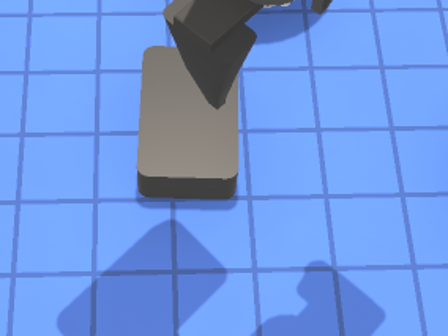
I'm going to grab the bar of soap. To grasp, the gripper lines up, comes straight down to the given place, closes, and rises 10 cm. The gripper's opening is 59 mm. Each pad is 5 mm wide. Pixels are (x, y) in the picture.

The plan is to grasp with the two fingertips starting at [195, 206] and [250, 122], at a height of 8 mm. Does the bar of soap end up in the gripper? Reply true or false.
false
